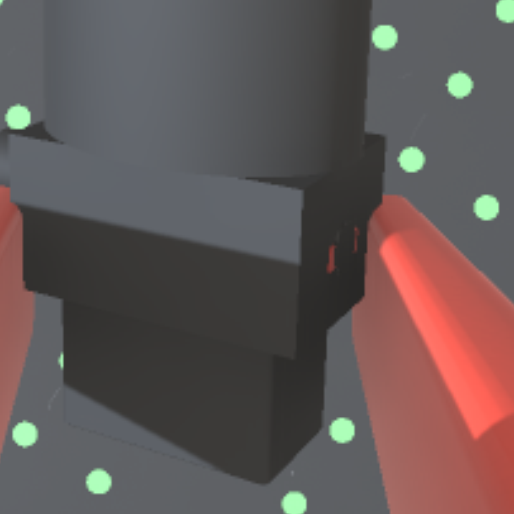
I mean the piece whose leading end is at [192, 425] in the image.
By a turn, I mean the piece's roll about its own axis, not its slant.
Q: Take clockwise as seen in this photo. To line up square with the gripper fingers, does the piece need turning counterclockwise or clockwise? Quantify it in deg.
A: Counterclockwise, 28.7°
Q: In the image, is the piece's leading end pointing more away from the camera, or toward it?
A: Away
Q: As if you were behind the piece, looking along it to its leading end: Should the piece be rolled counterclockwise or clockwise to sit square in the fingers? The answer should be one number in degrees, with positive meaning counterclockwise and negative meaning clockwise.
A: 28.7
